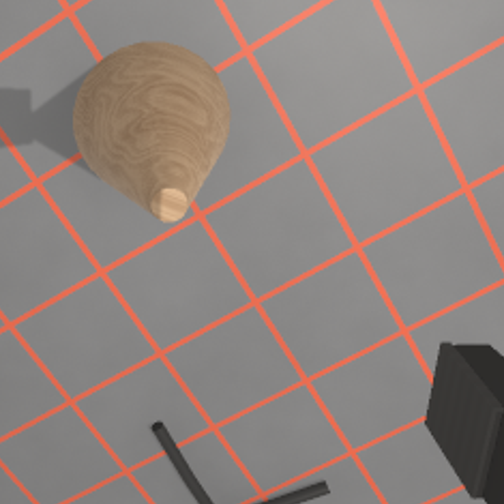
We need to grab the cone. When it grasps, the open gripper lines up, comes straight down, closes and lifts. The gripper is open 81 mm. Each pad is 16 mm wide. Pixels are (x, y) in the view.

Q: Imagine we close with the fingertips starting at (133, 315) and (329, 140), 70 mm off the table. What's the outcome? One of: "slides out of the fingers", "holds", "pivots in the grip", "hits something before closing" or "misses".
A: misses
